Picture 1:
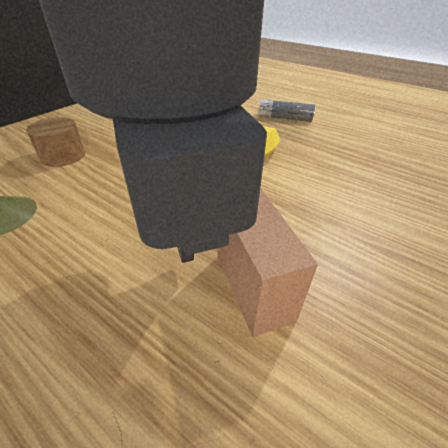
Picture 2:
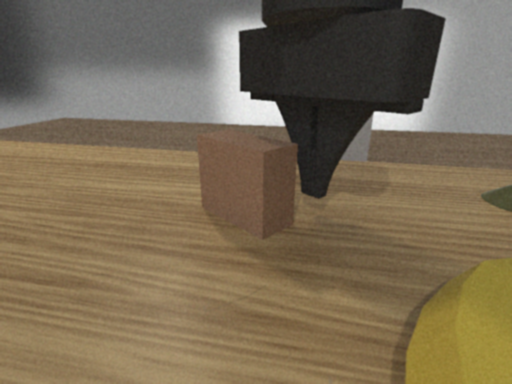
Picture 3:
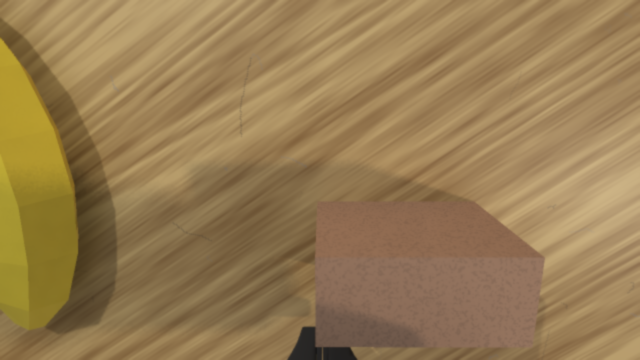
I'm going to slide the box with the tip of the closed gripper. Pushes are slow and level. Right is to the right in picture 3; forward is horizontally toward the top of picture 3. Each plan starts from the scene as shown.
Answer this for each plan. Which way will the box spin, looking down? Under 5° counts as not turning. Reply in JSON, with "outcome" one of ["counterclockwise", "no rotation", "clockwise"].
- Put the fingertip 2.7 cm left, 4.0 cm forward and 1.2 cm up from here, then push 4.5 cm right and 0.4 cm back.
{"outcome": "no rotation"}
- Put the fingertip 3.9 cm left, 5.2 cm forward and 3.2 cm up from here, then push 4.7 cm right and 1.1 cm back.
{"outcome": "no rotation"}
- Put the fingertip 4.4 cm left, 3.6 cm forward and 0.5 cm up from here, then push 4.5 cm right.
{"outcome": "no rotation"}
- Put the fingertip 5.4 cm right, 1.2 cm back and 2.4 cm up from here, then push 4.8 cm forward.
{"outcome": "counterclockwise"}
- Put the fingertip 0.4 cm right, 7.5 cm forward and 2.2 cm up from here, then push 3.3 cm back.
{"outcome": "counterclockwise"}
